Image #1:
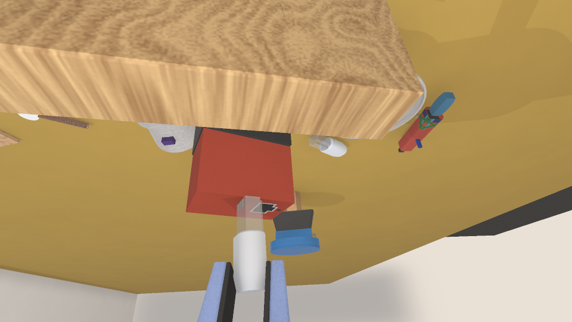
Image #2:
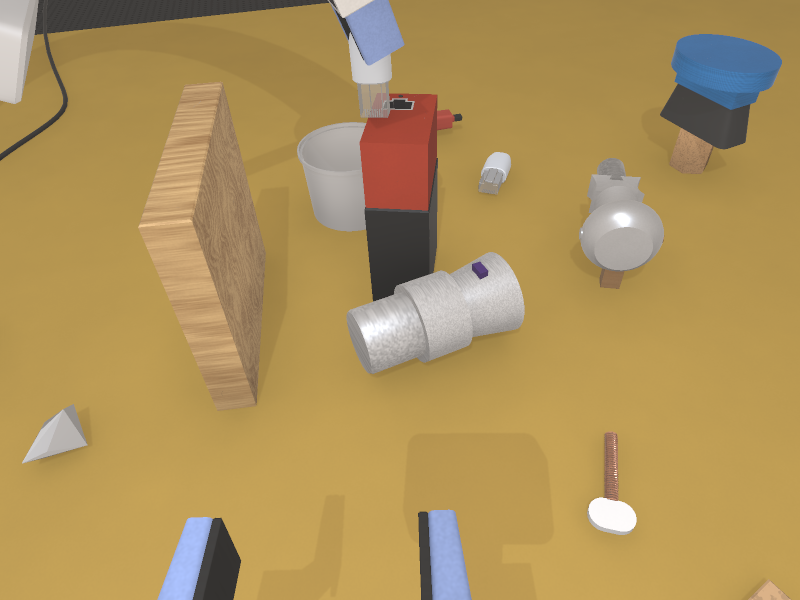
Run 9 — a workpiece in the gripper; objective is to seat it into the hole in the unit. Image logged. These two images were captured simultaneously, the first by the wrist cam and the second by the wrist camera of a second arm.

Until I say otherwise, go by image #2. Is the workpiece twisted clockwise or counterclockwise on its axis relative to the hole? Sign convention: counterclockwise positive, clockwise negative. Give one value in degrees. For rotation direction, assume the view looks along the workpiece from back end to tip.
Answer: 0

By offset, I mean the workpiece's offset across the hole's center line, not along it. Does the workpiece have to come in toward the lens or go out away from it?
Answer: out

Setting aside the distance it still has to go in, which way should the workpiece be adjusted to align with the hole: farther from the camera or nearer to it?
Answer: Farther
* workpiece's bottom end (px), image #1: x=248, y=200
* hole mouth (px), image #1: x=262, y=208
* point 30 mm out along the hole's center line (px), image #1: x=264, y=275
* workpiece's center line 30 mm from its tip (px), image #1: x=250, y=273
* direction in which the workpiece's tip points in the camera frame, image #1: [-0.10, -0.87, 0.49]
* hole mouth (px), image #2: x=398, y=105
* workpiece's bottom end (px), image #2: x=375, y=114
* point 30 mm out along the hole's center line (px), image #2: x=395, y=33
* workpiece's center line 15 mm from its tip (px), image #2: x=372, y=79
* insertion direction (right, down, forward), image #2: [0.04, 0.72, 0.69]
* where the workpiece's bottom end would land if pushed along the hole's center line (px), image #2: x=375, y=115
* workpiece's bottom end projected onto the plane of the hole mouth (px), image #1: x=248, y=199

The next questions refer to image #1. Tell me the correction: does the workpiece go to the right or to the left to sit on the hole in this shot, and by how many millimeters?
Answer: To the right, 6.8 millimeters

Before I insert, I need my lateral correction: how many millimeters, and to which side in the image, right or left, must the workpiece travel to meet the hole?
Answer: 6.8 mm, right
